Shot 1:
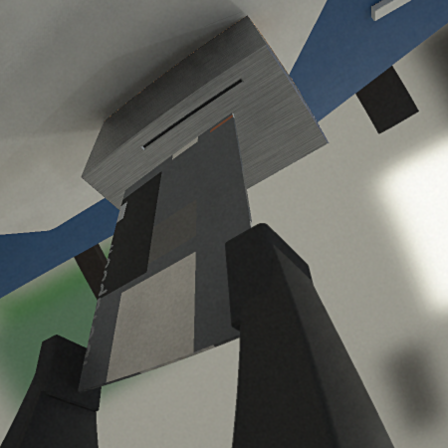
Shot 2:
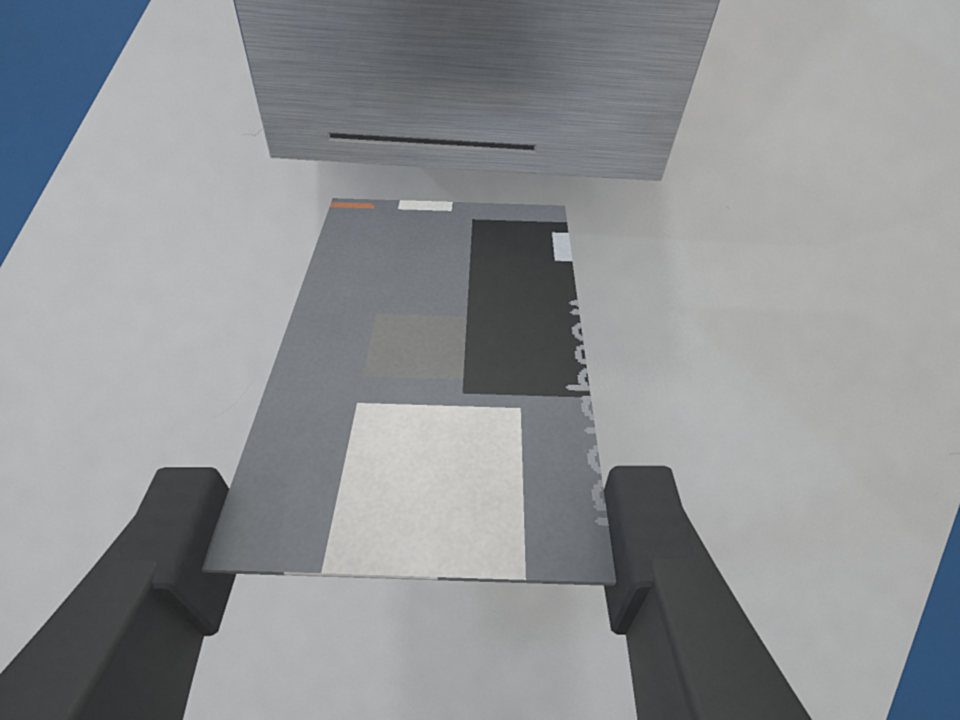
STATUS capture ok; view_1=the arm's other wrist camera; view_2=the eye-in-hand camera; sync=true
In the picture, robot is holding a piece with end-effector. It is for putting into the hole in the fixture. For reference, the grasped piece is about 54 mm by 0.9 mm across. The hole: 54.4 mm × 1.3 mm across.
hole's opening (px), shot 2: [432, 142]
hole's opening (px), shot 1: [189, 115]
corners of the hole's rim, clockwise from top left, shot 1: [144, 145], [238, 80], [240, 83], [146, 147]
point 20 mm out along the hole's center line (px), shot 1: [189, 138]

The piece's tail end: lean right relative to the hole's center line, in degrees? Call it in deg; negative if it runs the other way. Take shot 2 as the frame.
0
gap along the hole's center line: 27.4 mm

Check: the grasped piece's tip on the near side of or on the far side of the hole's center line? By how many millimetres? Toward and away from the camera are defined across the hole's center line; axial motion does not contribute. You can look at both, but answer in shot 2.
far side, 0.4 mm

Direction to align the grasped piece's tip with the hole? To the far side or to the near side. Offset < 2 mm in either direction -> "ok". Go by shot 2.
ok

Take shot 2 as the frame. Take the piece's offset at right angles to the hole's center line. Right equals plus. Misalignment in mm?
5.7 mm

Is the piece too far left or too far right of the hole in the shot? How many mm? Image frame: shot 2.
Right, 5.7 mm
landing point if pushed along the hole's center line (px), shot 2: [453, 147]
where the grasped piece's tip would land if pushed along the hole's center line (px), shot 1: [178, 120]

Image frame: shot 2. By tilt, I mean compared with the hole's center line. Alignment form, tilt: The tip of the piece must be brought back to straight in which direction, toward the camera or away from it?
The tip must be brought back 2° away from the camera.

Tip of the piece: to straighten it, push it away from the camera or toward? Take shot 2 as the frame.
Away
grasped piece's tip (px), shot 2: [448, 203]
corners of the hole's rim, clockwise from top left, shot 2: [332, 134], [531, 146], [530, 151], [333, 139]
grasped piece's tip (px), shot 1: [175, 154]
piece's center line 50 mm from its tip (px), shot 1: [165, 248]
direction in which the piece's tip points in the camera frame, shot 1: [0.02, -0.66, 0.75]
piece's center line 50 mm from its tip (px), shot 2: [431, 367]
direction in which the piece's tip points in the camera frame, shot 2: [0.02, -0.76, 0.65]

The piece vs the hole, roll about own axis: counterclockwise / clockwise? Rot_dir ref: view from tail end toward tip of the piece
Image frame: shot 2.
counterclockwise

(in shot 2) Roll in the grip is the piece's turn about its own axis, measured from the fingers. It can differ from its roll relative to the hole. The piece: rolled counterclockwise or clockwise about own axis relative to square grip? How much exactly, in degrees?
clockwise, 1 degree
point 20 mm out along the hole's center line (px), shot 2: [426, 181]

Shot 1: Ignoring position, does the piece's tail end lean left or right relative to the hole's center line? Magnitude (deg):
left, 1 degree

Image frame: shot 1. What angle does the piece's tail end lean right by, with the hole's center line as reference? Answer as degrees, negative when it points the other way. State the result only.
-1
